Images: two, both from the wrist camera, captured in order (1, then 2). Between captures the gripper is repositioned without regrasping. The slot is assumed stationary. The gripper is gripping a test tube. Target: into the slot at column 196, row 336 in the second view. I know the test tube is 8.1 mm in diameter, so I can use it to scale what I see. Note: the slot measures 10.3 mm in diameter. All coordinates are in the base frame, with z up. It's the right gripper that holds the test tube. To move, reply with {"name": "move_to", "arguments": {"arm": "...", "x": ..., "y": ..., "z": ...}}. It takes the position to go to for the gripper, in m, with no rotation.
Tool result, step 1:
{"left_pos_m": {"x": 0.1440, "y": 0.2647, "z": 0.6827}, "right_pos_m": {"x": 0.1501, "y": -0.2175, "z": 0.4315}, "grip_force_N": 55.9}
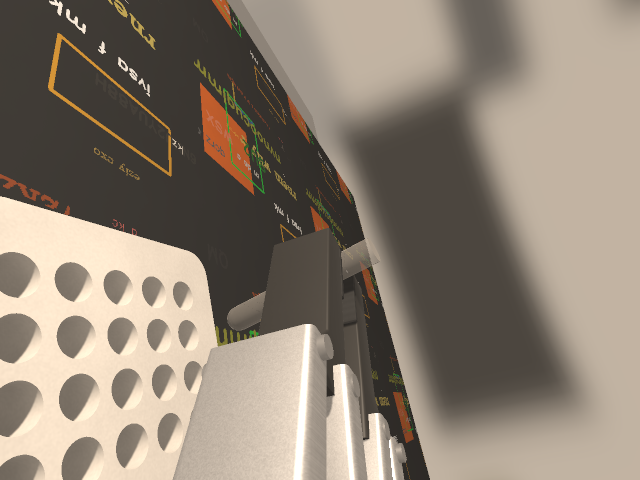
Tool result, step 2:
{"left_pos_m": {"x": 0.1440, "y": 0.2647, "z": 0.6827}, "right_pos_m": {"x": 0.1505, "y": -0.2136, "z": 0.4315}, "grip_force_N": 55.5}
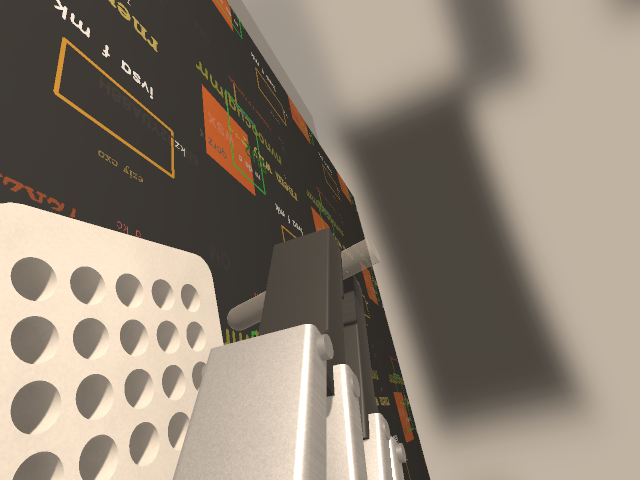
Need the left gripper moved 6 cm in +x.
{"name": "move_to", "arguments": {"arm": "left", "x": 0.2040, "y": 0.2647, "z": 0.6827}}

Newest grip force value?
55.5 N
